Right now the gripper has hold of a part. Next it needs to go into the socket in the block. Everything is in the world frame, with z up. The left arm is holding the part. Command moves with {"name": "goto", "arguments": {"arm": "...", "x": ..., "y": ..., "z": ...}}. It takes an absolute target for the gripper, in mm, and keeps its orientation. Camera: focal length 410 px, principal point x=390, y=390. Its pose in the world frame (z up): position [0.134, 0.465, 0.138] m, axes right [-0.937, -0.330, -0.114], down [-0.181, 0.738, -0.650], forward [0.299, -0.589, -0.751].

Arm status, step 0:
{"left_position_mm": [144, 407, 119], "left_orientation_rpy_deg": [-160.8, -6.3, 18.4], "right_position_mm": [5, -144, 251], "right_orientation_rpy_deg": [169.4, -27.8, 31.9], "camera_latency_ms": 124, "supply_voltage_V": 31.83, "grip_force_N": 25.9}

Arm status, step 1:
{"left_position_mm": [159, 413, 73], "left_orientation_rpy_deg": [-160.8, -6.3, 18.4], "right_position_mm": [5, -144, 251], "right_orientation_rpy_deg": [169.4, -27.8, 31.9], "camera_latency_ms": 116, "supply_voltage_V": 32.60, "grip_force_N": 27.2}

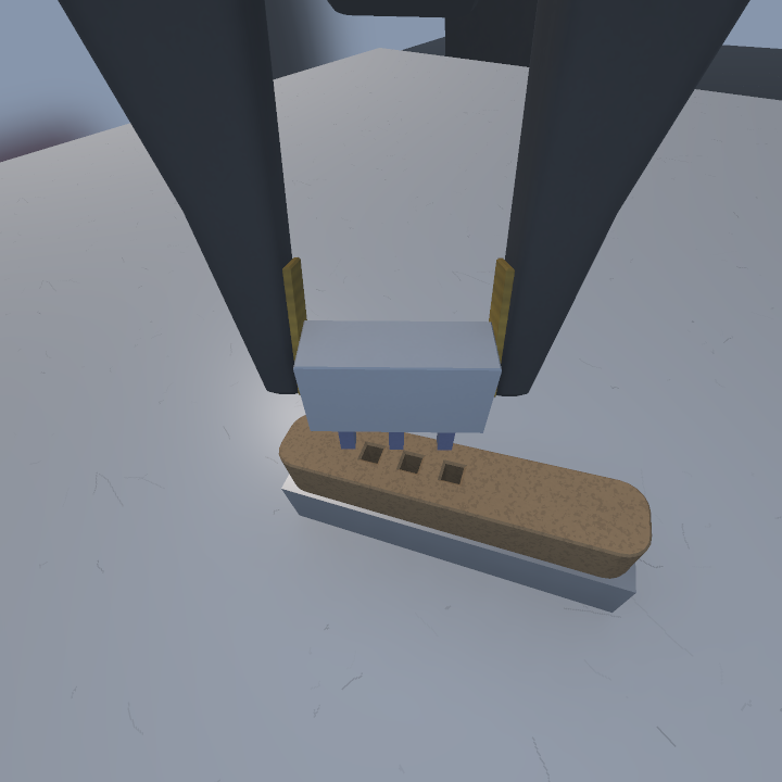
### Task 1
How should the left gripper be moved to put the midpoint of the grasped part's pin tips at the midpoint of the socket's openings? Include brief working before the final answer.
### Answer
Now at [159, 413, 73]
Move by [-1, -4, -15]
x: 159 - 1 = 158
y: 413 - 4 = 409
z: 73 - 15 = 58
=> {"name": "goto", "arguments": {"arm": "left", "x": 158, "y": 409, "z": 58}}

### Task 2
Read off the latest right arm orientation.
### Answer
[169.4, -27.8, 31.9]

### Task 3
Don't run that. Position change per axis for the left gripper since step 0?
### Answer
[15, 6, -46]

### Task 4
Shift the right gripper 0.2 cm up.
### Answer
{"name": "goto", "arguments": {"arm": "right", "x": 5, "y": -144, "z": 253}}
